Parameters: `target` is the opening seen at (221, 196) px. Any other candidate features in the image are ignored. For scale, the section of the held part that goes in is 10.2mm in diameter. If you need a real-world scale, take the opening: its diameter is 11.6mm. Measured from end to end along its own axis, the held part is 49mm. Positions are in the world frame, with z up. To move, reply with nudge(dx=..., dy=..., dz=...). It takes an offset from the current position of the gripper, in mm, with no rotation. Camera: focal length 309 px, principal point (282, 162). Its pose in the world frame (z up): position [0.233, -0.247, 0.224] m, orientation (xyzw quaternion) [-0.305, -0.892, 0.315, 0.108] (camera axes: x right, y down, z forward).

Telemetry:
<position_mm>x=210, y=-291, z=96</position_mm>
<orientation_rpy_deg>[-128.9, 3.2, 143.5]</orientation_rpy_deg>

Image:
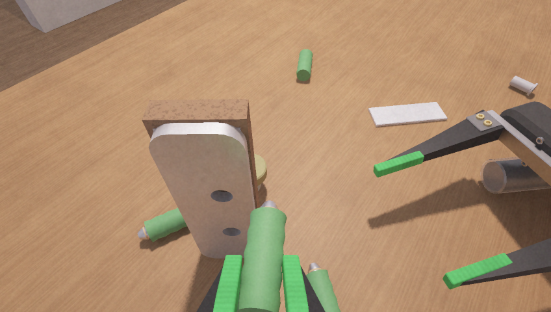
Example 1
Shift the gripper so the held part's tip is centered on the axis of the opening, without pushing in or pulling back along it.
nudge(dx=21, dy=-15, dz=-11)
